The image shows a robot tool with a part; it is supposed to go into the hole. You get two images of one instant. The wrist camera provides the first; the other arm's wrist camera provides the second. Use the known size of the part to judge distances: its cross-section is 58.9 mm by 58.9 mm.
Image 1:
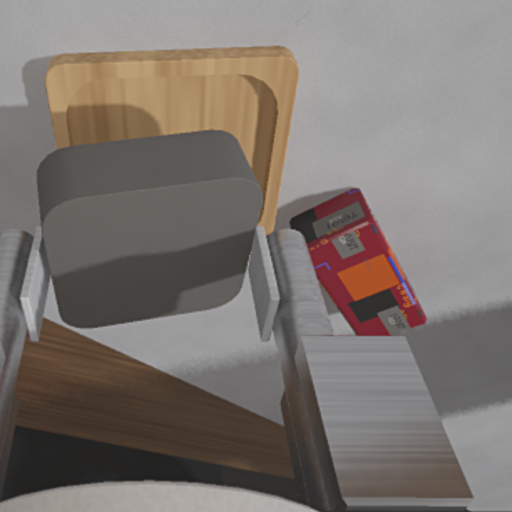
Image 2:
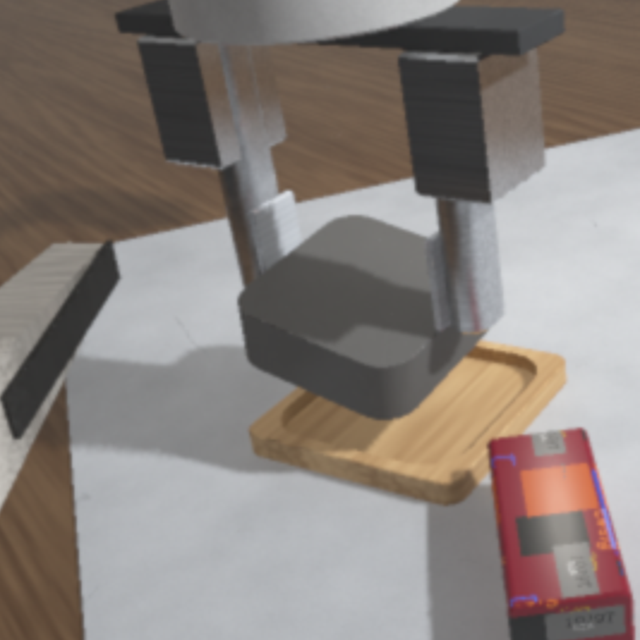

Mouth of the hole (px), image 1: [171, 169]
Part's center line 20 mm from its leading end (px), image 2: [367, 284]
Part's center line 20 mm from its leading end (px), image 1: [153, 262]
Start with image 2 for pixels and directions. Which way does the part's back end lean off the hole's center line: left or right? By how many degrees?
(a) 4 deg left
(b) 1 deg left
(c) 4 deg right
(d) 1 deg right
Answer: c
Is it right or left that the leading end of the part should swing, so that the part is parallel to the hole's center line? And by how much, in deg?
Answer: Right, 4 deg
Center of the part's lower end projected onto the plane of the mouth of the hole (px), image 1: [141, 177]
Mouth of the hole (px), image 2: [411, 392]
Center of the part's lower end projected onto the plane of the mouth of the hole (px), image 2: [379, 390]
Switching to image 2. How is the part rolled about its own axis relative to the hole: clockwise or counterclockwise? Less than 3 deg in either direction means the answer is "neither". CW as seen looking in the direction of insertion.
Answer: neither
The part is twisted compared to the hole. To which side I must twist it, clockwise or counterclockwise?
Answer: Counterclockwise
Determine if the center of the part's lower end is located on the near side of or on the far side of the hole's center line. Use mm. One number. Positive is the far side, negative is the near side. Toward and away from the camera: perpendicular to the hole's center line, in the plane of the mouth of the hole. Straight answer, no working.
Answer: 4.2
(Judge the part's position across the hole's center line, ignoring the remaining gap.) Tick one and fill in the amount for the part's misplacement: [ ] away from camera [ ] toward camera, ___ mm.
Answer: Away from camera, 4.2 mm
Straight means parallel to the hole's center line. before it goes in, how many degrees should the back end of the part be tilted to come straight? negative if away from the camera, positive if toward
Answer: -12°
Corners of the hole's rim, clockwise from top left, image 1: [59, 80], [283, 72], [259, 239], [85, 244]
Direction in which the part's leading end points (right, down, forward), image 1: [-0.19, -0.76, 0.62]
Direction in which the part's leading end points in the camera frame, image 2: [-0.03, 0.78, 0.62]
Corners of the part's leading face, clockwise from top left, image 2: [231, 357], [349, 258], [502, 316], [396, 431]
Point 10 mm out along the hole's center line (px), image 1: [172, 187]
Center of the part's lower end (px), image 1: [141, 213]
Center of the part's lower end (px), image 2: [371, 336]
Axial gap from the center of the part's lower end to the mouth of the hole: 19.5 mm
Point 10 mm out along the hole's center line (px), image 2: [407, 364]
